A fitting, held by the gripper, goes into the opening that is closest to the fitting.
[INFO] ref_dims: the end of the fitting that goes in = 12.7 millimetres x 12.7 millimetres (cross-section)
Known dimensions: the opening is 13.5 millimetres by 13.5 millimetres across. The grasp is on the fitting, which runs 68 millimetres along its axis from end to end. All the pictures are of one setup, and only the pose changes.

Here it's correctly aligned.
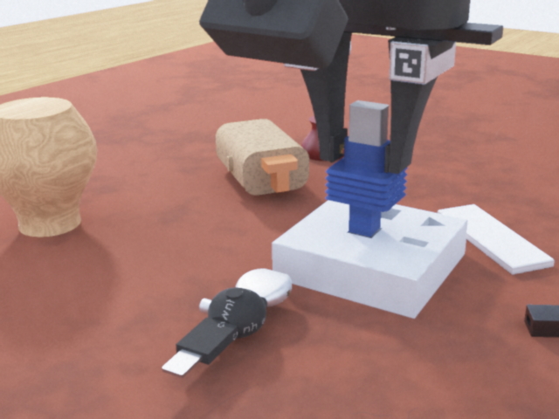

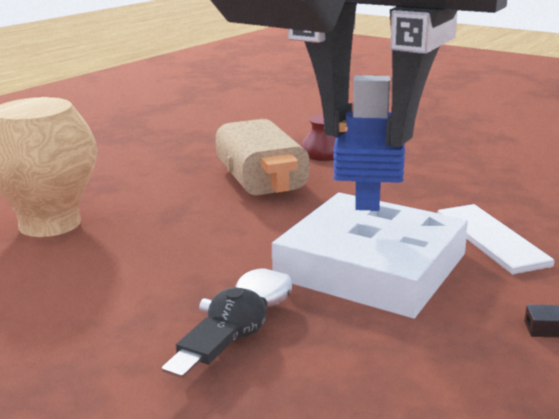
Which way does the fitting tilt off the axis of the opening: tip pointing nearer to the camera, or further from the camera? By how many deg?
0°
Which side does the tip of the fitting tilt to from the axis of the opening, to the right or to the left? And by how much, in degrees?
0°
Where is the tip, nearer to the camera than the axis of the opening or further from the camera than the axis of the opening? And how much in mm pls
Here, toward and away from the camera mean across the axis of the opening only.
2.6 mm further
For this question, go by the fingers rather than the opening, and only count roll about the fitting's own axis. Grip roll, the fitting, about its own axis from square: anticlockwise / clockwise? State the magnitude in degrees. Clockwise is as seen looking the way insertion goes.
23° anticlockwise
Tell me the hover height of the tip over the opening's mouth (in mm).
12.8

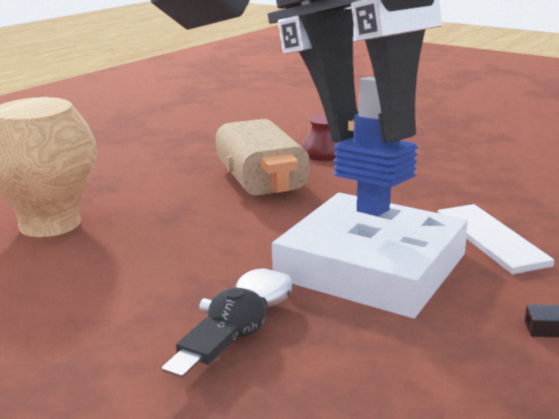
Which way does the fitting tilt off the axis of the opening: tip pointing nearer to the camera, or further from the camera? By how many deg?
6° nearer
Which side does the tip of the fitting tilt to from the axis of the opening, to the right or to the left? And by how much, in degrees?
0°
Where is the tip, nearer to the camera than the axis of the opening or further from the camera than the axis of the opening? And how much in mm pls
1.9 mm nearer
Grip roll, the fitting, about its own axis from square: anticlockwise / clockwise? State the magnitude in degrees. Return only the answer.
17° anticlockwise
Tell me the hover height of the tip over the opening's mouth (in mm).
12.1

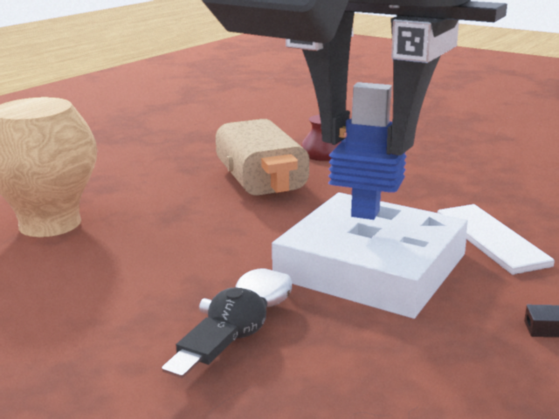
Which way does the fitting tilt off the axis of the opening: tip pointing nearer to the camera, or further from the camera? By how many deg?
2° nearer
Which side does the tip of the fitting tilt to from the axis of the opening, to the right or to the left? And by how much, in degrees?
1° left
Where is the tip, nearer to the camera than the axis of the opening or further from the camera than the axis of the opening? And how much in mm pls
0.3 mm nearer
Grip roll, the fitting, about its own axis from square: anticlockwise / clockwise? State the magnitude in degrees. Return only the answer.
12° anticlockwise
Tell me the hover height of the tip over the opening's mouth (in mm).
9.3

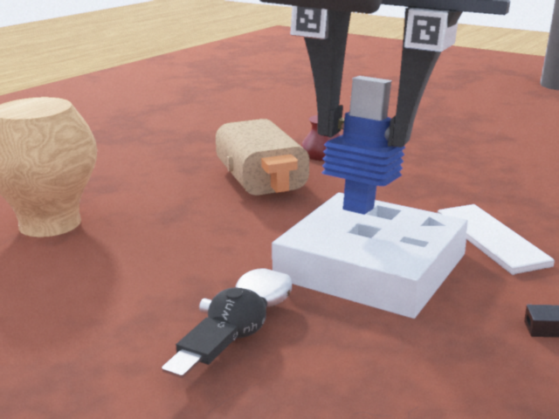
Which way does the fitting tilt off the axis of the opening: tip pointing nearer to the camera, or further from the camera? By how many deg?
5° nearer
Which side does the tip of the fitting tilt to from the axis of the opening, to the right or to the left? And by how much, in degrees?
4° left
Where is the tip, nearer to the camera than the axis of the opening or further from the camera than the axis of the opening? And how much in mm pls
0.5 mm further
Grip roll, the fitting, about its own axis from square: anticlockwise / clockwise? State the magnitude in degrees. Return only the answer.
8° clockwise
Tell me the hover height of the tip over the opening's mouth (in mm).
11.7

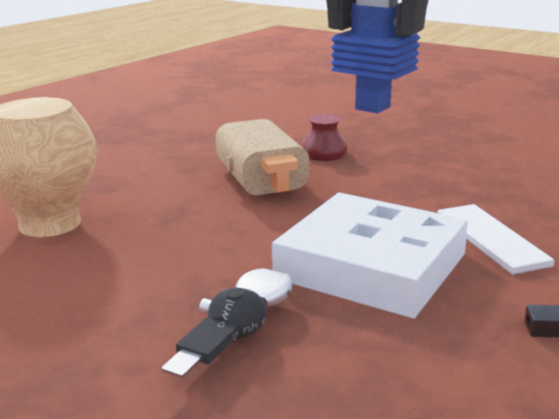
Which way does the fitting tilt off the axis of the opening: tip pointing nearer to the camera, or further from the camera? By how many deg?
0°
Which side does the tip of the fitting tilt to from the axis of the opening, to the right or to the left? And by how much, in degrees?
0°
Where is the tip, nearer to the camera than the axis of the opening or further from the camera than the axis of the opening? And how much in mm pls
0.9 mm nearer
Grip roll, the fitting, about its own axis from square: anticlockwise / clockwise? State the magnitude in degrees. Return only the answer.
5° clockwise
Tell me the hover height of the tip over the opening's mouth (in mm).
66.5

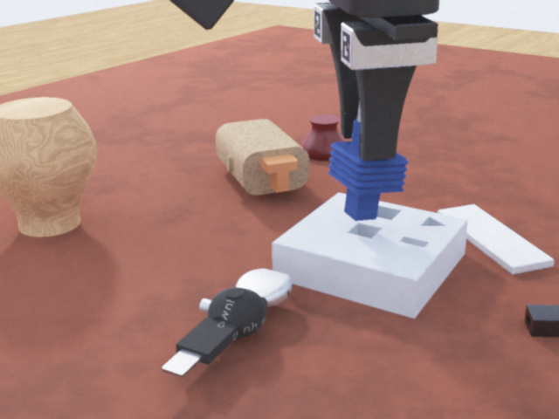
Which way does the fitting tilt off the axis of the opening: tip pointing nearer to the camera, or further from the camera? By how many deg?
3° nearer
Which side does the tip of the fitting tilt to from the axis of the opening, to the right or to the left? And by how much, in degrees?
6° left
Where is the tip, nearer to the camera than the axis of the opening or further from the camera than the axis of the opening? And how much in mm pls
1.0 mm further
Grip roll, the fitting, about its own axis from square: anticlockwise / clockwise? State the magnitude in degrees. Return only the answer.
12° anticlockwise
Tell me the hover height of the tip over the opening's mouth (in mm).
7.7

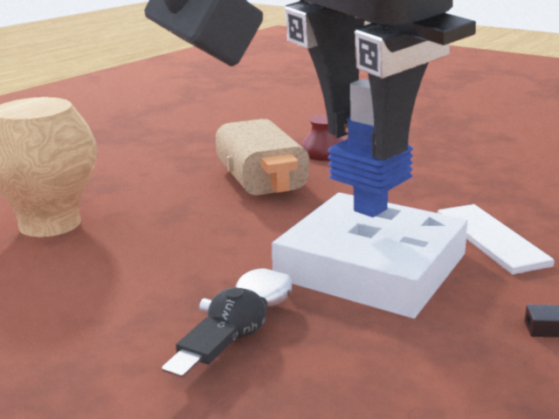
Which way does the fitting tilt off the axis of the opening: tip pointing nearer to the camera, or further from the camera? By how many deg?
2° further
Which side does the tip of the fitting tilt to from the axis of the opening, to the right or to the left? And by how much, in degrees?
2° right
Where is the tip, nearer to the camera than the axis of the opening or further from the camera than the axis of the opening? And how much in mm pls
0.7 mm further
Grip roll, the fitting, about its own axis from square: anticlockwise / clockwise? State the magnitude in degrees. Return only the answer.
13° anticlockwise
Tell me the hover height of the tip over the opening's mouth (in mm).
11.2
